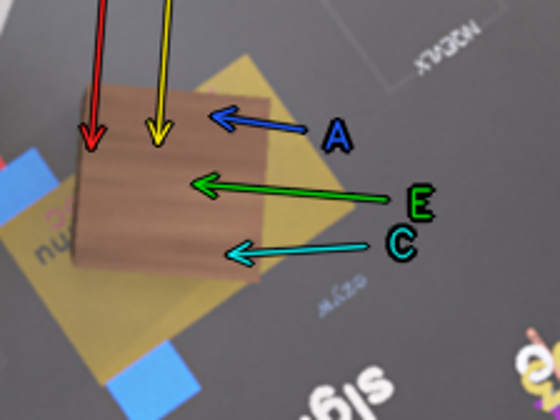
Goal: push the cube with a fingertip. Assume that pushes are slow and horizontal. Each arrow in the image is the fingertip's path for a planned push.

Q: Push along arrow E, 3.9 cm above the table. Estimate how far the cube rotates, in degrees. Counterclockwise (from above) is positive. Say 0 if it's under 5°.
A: 0
